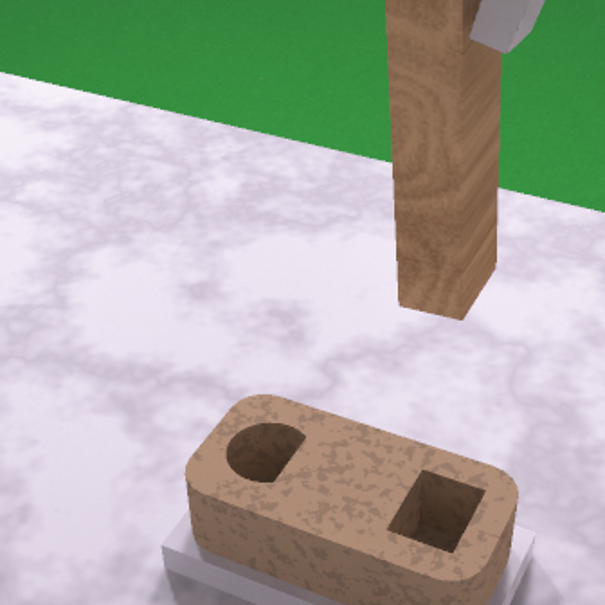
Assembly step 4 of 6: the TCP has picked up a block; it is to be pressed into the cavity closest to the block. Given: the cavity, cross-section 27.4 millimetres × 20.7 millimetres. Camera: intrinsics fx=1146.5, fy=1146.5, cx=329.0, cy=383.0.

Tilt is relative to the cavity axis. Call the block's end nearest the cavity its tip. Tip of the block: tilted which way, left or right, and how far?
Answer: 4° to the right

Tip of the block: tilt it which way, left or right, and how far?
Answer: 4° to the left

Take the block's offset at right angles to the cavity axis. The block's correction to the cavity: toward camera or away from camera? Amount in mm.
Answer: Away from camera, 4.2 mm.

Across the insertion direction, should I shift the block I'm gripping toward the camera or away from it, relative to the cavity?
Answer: I should shift it away from the camera.

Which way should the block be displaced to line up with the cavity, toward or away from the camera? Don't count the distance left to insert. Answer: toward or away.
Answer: away

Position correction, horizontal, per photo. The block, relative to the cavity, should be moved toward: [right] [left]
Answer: Right
